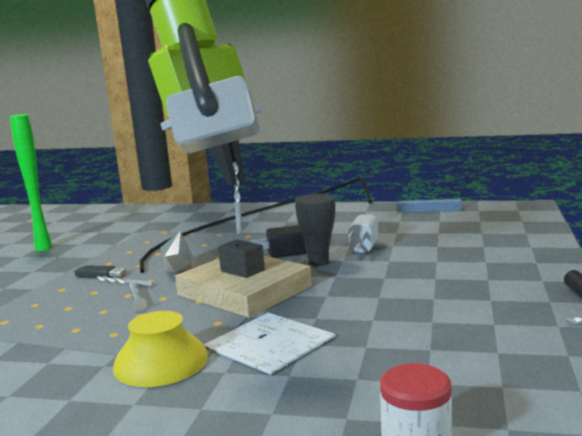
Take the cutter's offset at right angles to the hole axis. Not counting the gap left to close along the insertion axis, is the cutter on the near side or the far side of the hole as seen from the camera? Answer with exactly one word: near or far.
far
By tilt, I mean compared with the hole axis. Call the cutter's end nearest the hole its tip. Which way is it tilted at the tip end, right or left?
left
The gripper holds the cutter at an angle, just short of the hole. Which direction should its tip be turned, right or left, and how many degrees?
Right, 1.5 degrees
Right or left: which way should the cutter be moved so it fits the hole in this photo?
left
